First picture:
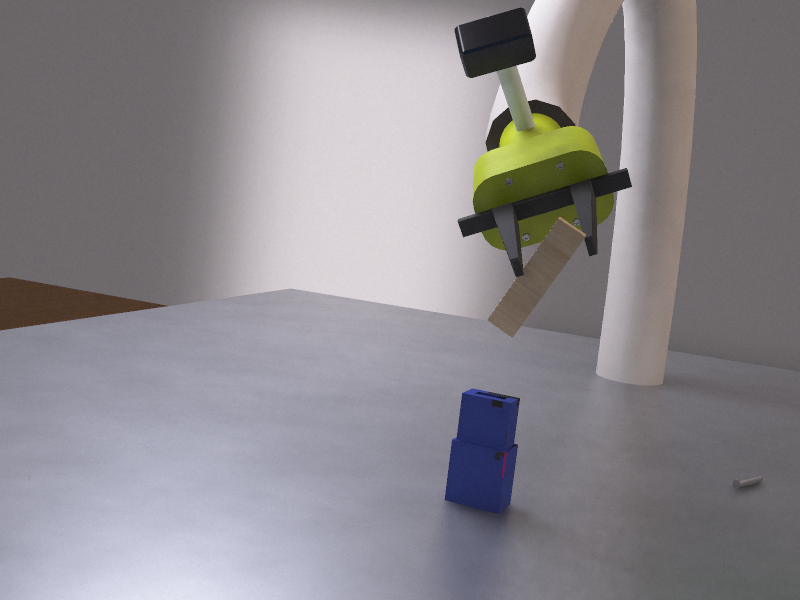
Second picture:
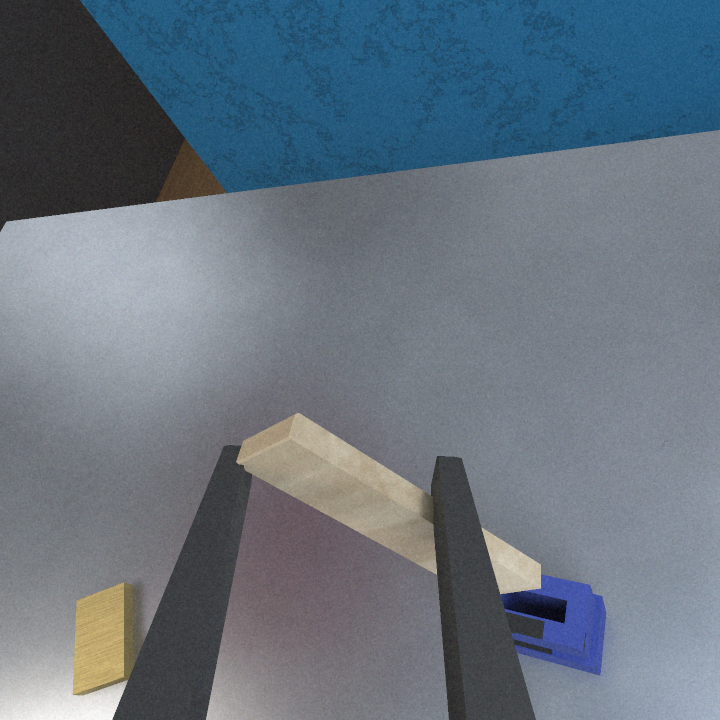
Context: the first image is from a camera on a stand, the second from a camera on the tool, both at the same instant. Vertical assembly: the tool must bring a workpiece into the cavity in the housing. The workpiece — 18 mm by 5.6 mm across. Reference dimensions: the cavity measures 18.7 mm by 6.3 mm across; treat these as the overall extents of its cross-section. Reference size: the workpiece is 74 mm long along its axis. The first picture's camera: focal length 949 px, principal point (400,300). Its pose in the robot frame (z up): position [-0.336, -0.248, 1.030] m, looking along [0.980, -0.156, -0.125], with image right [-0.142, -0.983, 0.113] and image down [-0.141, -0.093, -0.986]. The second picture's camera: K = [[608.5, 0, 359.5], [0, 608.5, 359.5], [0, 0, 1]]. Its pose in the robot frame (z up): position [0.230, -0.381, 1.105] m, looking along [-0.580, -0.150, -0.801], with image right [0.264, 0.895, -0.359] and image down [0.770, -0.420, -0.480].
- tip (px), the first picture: (500,327)
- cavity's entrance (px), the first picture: (491,395)
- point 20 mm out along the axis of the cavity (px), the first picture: (495,362)
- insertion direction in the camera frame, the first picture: [-0.11, 0.99, 0.13]
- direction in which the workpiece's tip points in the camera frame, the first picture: [-0.50, 0.78, 0.38]
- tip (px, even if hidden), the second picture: (509,581)
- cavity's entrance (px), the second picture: (532,604)
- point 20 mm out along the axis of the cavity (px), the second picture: (522,592)
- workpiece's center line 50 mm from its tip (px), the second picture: (357,493)
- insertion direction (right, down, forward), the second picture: [0.36, 0.48, 0.80]
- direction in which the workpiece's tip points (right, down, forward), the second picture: [0.73, 0.52, 0.45]
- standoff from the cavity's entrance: 40 mm
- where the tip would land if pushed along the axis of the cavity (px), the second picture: (532,607)
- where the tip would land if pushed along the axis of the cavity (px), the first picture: (491,395)

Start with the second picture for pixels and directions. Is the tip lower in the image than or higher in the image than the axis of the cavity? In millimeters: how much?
lower, 1 mm

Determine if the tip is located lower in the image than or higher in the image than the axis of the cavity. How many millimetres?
lower, 1 mm

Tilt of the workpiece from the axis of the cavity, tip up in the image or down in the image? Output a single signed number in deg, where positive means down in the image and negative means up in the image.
12.6

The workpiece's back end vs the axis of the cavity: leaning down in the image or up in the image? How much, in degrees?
up, 12.6 degrees

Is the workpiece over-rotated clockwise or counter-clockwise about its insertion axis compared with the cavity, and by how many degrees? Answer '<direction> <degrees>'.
counter-clockwise 11.9

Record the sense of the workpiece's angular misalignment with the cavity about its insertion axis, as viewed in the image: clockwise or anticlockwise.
anticlockwise

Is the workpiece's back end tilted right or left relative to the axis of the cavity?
left

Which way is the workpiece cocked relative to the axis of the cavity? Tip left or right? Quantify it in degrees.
right, 26.4 degrees

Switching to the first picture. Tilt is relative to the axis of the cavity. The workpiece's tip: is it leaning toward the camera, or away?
away

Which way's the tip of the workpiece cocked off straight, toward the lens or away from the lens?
Away
